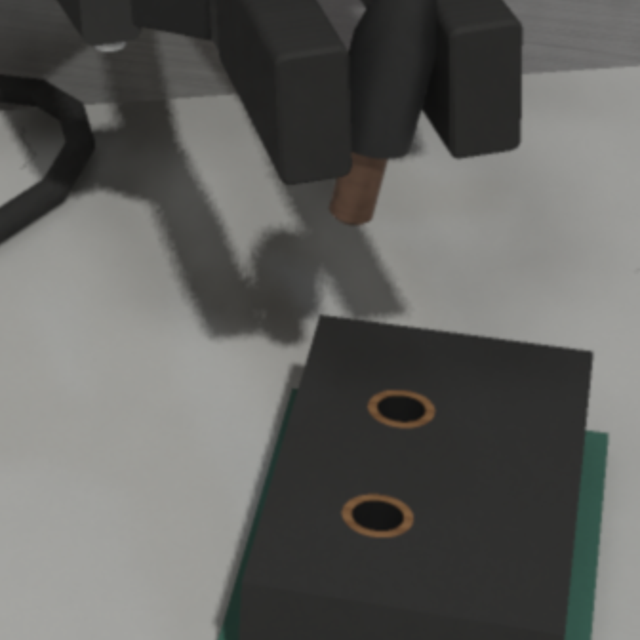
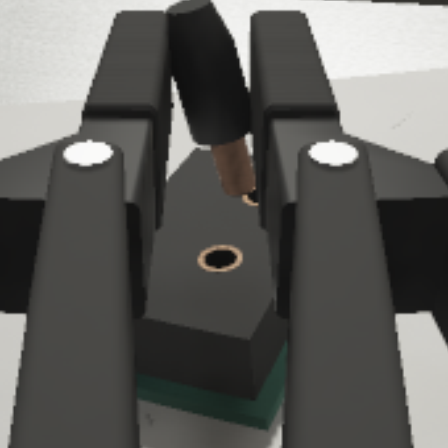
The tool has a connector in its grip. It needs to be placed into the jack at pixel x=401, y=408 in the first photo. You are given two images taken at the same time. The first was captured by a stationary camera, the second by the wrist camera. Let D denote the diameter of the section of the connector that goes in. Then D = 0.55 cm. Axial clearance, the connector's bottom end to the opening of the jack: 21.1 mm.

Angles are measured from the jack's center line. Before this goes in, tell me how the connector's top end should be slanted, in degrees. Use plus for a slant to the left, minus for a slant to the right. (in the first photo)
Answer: +9.0°
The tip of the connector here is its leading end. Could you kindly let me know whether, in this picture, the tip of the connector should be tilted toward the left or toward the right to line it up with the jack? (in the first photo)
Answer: The tip should be tilted toward the right.
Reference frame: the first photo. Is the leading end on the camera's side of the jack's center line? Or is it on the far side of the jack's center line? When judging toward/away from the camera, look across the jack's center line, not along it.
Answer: far side
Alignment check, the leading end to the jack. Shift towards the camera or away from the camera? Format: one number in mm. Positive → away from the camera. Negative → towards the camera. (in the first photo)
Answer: -9.1
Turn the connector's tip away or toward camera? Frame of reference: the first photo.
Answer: away
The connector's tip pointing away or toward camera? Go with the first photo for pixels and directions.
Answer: toward
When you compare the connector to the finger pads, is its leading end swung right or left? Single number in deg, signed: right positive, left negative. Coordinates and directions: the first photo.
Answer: -14.6
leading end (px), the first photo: [349, 218]
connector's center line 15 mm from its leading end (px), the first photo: [377, 109]
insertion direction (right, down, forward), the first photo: [0.01, 0.87, 0.49]
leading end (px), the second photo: [241, 190]
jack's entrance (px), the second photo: [220, 258]
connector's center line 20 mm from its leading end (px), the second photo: [208, 75]
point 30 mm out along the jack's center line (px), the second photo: [204, 110]
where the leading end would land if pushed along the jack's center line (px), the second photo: [250, 294]
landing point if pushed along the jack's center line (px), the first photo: [338, 362]
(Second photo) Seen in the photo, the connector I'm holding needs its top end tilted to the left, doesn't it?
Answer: No
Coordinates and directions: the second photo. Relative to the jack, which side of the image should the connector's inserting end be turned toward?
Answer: Left
